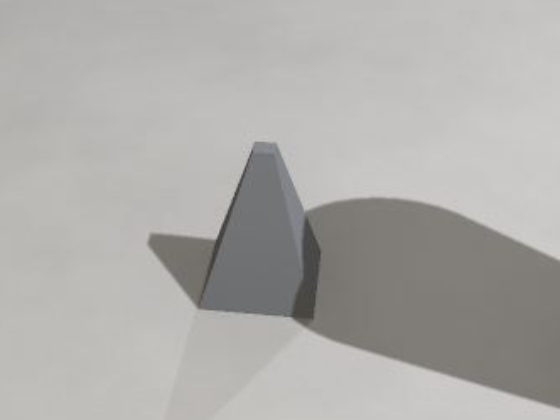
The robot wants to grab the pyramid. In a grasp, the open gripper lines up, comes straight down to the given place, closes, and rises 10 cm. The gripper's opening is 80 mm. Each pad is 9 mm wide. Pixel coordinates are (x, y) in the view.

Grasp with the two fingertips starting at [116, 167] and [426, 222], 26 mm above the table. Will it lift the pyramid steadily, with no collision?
Yes
